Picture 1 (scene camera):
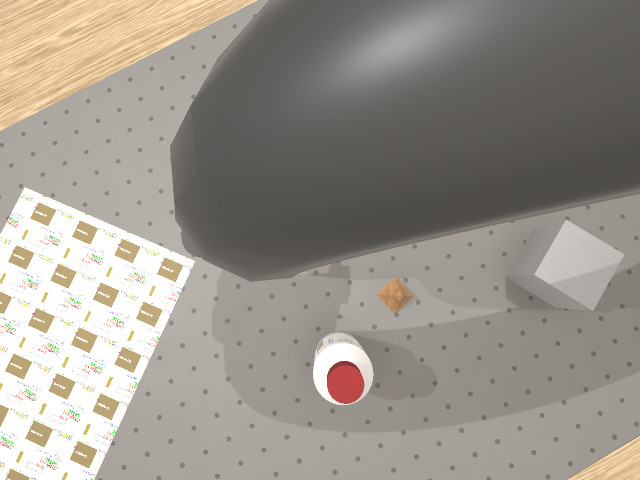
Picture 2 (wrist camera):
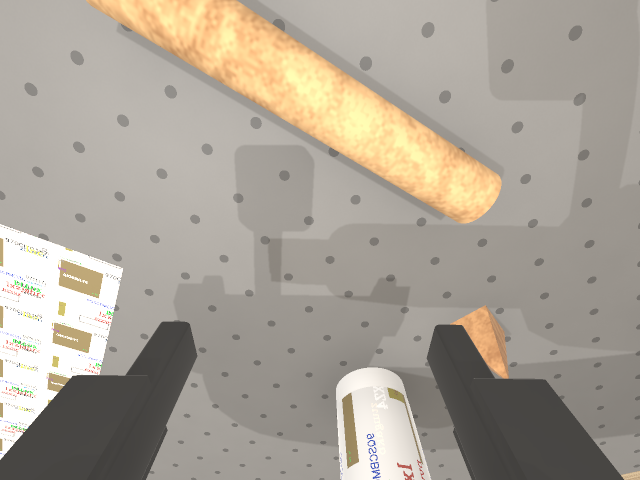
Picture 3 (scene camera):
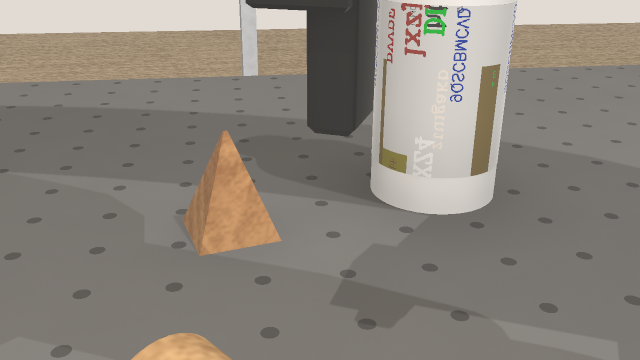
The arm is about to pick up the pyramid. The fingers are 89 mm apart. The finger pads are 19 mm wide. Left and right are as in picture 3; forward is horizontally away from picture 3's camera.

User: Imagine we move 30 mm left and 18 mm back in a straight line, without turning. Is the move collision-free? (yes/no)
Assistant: yes
